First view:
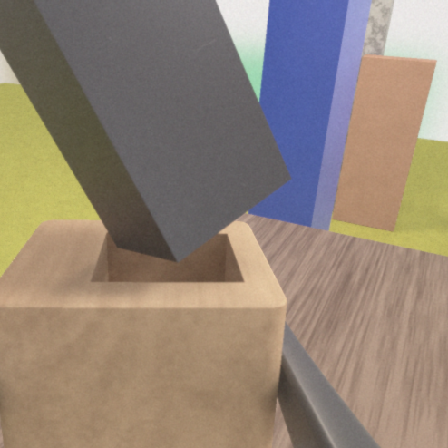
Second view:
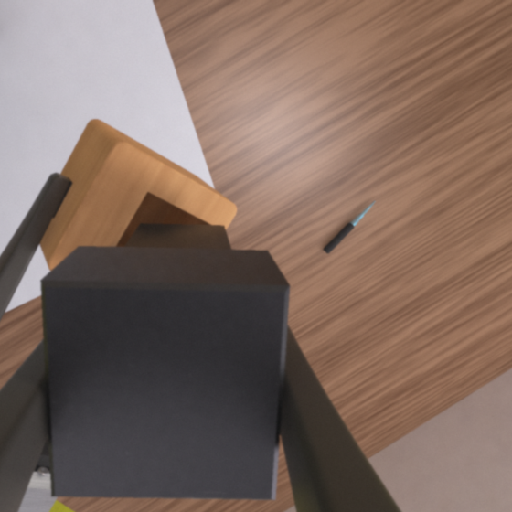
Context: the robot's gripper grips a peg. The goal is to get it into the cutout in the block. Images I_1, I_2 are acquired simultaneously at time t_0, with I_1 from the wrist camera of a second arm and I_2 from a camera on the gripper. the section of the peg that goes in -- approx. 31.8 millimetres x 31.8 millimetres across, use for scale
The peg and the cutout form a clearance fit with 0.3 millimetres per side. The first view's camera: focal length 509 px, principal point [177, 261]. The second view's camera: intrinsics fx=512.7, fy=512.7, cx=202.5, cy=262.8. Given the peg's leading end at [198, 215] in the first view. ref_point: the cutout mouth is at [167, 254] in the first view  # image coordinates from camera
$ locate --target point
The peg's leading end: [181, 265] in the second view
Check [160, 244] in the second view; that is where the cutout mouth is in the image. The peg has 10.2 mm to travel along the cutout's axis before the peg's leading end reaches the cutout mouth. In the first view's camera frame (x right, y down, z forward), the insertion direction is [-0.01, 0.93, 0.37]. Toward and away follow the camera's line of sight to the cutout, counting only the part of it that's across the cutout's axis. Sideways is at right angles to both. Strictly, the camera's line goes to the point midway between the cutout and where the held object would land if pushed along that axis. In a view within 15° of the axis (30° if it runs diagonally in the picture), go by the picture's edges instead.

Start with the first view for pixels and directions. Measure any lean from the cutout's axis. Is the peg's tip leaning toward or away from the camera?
It's leaning away from the camera.
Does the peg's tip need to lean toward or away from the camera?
It needs to lean toward the camera.
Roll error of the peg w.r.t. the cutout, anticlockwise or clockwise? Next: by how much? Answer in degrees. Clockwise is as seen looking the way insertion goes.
30 deg anticlockwise
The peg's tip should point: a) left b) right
a
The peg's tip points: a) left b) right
b
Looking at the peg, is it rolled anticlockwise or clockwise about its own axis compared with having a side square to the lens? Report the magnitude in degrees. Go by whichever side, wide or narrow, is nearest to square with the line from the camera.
26 deg anticlockwise
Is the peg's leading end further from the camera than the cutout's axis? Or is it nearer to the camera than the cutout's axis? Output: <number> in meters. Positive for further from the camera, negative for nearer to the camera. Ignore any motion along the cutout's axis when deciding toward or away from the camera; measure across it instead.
-0.0014
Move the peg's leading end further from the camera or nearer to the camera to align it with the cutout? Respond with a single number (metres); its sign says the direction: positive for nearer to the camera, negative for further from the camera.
-0.0014
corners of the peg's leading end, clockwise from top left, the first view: [117, 247], [212, 182], [291, 178], [178, 262]
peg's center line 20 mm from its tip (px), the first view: [157, 136]
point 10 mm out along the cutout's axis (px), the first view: [167, 214]
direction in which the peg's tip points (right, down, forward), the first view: [0.45, 0.82, 0.35]
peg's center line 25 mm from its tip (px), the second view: [179, 282]
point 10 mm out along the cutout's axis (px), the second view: [169, 254]
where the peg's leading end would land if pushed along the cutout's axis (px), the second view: [172, 253]
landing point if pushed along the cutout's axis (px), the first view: [196, 257]
